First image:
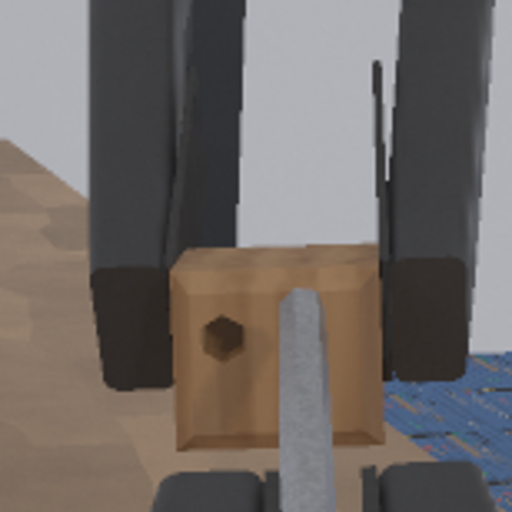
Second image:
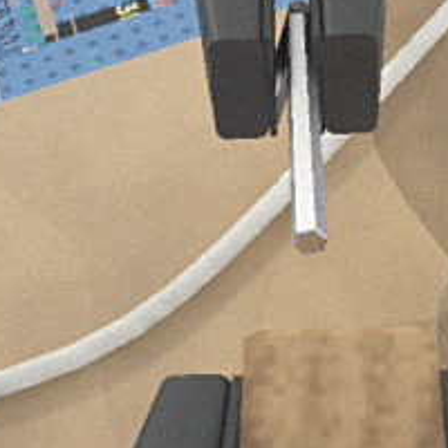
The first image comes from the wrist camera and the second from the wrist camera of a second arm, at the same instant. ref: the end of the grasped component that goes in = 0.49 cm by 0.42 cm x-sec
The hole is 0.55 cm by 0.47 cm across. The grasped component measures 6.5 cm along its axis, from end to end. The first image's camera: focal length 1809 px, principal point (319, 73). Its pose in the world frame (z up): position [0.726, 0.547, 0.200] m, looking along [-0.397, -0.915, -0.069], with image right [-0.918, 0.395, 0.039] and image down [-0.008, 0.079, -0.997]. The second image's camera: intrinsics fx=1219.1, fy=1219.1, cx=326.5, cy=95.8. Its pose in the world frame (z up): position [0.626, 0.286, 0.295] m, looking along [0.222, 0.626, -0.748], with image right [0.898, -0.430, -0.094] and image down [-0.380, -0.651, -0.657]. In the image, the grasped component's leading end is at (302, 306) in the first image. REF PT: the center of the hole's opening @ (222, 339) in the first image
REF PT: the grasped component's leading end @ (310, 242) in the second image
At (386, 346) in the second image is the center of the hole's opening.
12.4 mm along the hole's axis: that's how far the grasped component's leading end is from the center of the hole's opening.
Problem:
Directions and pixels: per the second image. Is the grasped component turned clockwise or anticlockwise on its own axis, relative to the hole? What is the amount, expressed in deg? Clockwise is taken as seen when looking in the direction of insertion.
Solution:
18° anticlockwise
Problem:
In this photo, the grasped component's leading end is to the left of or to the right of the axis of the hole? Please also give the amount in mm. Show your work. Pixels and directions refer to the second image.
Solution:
Tip at (310, 242), hole at (386, 346)
Gap along the axis ≈ 12.4 mm
Pushed straight in, it lands at (310, 326)
Its miss has a component of 74.8 px to the left
Scale that way ≈ 7.88 px/mm
Offset = 74.8 / 7.88 = 9.5 mm
Final answer: 9.5 mm left
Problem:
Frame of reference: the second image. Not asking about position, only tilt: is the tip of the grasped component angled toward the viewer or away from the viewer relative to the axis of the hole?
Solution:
toward
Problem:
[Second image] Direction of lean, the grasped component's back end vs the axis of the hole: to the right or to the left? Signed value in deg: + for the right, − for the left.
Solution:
-2
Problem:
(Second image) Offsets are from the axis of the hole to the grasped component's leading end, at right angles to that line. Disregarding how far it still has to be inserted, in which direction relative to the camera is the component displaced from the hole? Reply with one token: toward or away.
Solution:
toward
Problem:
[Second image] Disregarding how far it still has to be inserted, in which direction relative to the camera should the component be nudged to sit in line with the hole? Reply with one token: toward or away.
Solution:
away
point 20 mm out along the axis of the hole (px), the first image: (207, 376)
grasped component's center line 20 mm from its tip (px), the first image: (305, 406)
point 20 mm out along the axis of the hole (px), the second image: (379, 216)
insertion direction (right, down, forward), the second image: [0.01, 0.77, -0.64]
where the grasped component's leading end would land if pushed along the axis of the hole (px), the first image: (306, 287)
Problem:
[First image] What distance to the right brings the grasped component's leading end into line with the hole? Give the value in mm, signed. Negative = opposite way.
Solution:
-9.3
